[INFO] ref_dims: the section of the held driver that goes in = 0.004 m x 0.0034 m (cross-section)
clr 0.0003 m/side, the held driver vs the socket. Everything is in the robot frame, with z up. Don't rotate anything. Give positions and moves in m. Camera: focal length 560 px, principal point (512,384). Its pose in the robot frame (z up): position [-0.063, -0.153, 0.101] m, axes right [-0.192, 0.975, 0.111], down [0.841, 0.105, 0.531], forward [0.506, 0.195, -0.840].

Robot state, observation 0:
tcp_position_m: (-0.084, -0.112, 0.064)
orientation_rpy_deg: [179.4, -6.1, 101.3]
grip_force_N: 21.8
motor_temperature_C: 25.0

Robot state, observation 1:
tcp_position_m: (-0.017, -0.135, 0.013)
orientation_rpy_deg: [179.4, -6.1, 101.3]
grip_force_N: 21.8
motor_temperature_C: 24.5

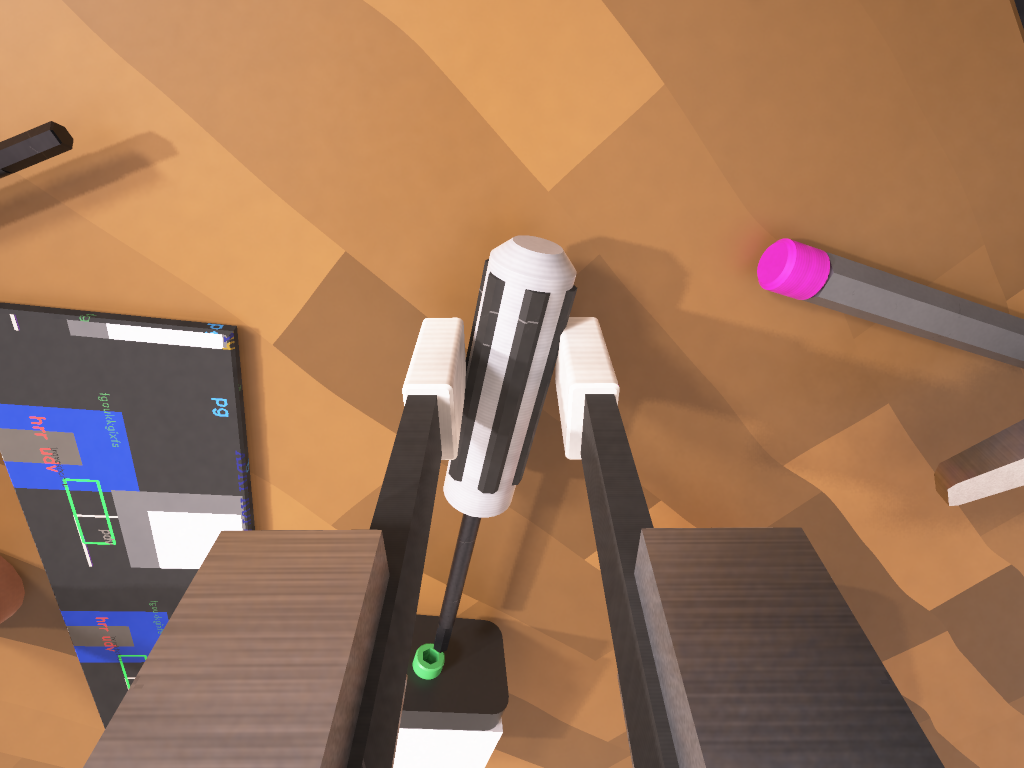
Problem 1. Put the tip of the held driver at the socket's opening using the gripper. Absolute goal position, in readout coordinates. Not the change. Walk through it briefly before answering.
Now at (-0.017, -0.135, 0.013)
Move by (0.004, -0.002, 0.000)
x: -0.017 + 0.004 = -0.013
y: -0.135 - 0.002 = -0.137
z: 0.013 + 0.000 = 0.013
=> (-0.013, -0.137, 0.013)
